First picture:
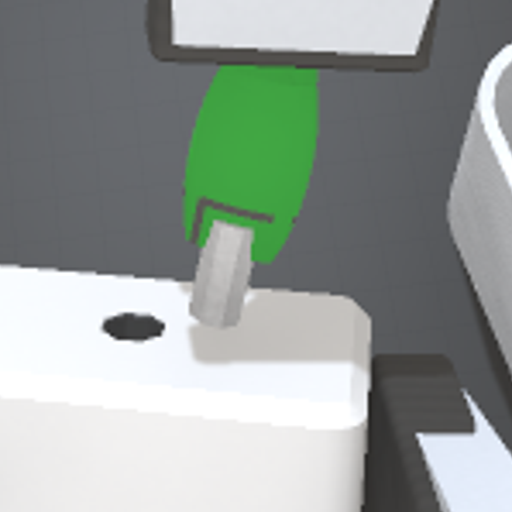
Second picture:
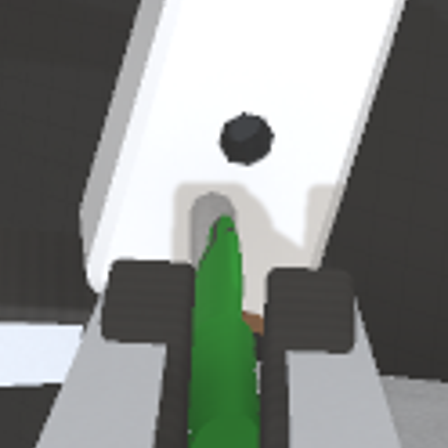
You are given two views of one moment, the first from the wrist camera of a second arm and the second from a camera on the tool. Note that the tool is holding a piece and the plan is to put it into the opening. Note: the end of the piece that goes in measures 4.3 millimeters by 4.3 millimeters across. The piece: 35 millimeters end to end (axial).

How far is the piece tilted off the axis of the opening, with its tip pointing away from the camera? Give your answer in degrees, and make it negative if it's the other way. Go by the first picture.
4
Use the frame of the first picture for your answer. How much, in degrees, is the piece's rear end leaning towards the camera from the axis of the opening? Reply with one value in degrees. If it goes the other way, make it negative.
4
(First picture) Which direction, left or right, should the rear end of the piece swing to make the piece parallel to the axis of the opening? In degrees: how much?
Left, 10 degrees
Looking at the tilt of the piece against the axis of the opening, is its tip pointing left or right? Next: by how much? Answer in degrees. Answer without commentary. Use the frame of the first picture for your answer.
Left, 10 degrees
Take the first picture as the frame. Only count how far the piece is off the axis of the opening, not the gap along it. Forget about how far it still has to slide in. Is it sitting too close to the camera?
Yes
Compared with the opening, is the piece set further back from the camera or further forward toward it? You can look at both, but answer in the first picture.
Further forward
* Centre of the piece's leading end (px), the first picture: [213, 315]
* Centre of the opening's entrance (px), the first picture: [133, 326]
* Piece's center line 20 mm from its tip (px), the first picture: [263, 99]
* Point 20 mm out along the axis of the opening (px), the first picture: [138, 108]
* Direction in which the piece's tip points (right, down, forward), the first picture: [-0.18, 0.93, 0.32]
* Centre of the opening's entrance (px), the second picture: [246, 139]
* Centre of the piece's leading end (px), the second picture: [212, 210]
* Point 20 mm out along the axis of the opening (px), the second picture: [278, 219]
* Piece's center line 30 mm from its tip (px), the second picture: [222, 404]
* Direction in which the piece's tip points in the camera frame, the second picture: [-0.06, -0.38, 0.92]
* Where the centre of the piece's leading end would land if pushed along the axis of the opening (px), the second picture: [209, 200]
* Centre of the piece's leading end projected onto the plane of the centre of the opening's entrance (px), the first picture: [212, 343]
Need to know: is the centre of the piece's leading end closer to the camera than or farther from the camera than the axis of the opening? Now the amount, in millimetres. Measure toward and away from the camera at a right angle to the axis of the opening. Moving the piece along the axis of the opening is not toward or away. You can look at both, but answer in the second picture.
Farther, 4.9 mm
